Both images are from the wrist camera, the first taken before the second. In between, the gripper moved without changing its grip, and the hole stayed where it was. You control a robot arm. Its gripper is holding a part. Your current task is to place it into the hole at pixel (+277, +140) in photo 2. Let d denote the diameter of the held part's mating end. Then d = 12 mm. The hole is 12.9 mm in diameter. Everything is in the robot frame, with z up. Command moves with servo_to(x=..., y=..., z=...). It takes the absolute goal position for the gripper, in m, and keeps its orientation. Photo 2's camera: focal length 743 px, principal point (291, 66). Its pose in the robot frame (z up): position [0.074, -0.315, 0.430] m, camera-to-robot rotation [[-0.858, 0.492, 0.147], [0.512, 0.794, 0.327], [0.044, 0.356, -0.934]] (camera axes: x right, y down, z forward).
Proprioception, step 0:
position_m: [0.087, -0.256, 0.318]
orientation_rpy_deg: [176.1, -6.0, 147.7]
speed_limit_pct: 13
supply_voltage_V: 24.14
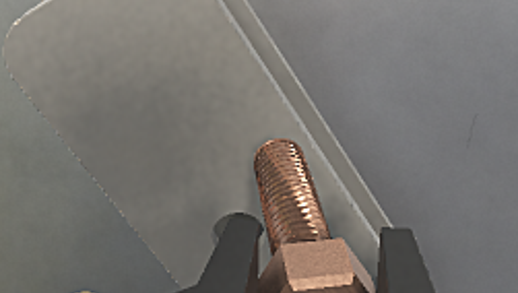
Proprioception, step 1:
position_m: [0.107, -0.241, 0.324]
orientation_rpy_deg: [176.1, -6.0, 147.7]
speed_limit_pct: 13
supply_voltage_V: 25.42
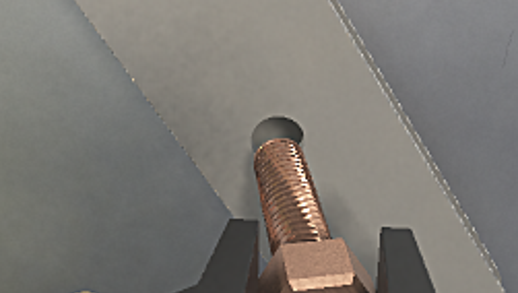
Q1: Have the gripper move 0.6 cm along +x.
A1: servo_to(x=0.113, y=-0.241, z=0.324)
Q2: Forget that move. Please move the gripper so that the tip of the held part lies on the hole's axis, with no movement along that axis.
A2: servo_to(x=0.107, y=-0.241, z=0.324)
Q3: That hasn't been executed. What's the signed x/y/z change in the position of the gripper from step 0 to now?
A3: [0.020, 0.015, 0.006]
